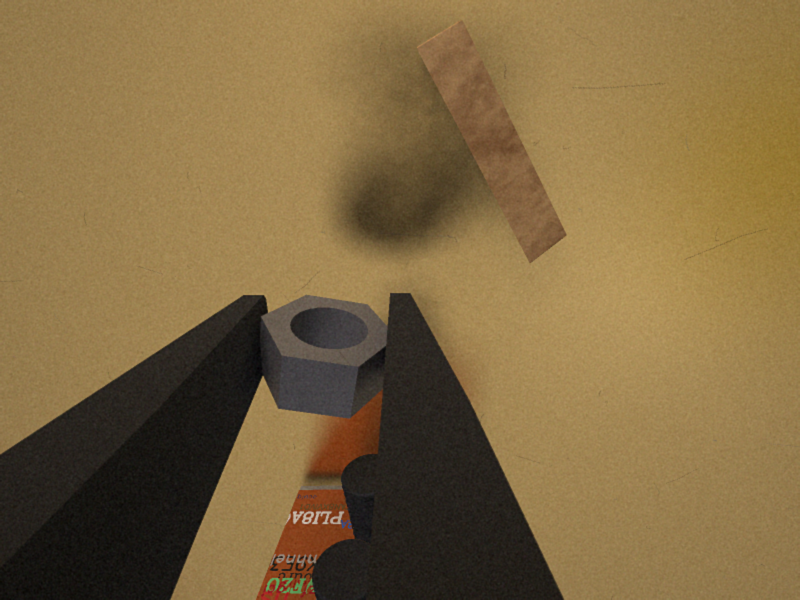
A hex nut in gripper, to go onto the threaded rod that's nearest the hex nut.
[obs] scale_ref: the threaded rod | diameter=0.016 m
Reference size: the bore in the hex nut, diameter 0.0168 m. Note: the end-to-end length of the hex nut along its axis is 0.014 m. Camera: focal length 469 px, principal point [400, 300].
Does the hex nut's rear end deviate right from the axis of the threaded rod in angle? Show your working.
Leading end at [323, 376]
10 mm back along its center line: [328, 340]
If it were straight, that would be at [314, 339]
The difference has a component of 12.9 px right
At about 4.6 px/mm, that's 12.9 / 4.6 = 2.8 mm
Its rear end leans asin(2.8 / 10) = 16° that way, so its leading end points left
Final answer: yes
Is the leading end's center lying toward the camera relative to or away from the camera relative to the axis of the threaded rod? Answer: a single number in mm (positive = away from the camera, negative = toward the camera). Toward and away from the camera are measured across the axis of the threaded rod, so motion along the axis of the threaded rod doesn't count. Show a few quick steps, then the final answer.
Leading end at [323, 376], threaded rod at [368, 472]
Gap along the axis ≈ 36.8 mm
Pushed straight on, it lands at [351, 494]
Its miss has a component of 16.4 px toward the camera
Scale that way ≈ 2.74 px/mm
Offset = 16.4 / 2.74 = 6.0 mm
Final answer: -6.0
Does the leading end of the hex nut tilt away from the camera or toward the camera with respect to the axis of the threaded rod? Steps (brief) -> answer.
If it were straight, the hex nut would be seen about 59° from end-on
It's seen about 52° from end-on
Its rear end leans 59 - 52 = 7° toward the camera, so its leading end points away from the camera
Final answer: away
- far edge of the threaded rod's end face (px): [363, 455]
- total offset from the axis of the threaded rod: 8.1 mm
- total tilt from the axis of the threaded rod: 18°
